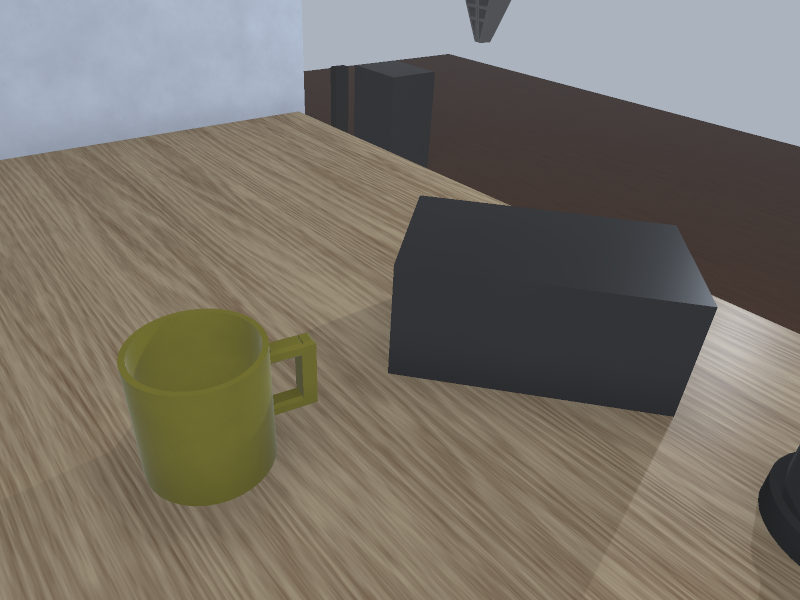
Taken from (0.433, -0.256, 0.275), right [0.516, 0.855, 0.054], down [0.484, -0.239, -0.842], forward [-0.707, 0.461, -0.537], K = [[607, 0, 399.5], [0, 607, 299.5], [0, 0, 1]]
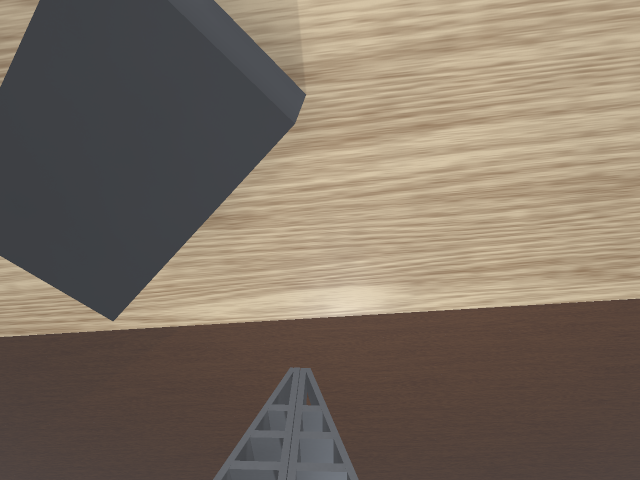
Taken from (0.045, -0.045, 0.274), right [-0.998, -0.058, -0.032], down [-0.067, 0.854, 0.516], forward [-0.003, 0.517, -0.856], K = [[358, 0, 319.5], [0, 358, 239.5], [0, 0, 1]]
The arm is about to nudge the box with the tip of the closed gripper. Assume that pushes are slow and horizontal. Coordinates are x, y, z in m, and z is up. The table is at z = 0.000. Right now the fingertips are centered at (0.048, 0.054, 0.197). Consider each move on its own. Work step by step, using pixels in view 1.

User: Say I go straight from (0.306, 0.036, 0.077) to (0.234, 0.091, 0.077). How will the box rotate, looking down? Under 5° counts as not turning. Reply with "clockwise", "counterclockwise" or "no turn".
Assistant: Center of mass: (536, 297)
Path: (717, 367) to (672, 282)
Looking along the push, its line passes 0.083 m right of the center of mass.
Pushing on the right turns it counterclockwise.
Answer: counterclockwise

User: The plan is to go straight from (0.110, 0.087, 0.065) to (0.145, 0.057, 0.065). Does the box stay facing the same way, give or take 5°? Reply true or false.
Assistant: Center of mass: (536, 297)
Path: (539, 226) to (541, 252)
The line of the push goes through the center of mass.
That leaves almost no lever to turn it.
Answer: true

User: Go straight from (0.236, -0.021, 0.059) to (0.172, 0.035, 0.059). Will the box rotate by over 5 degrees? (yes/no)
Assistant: Center of mass: (536, 297)
Path: (545, 351) to (541, 281)
Looking along the push, its line passes 0.001 m right of the center of mass.
That leaves almost no lever to turn it.
Answer: no
